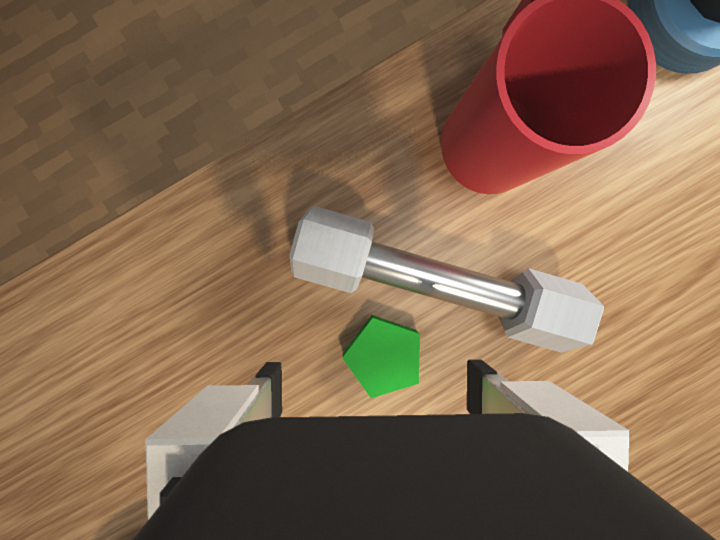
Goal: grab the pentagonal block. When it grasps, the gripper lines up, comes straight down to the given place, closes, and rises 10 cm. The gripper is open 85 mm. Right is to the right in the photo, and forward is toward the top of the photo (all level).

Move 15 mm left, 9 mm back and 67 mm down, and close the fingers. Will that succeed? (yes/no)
no
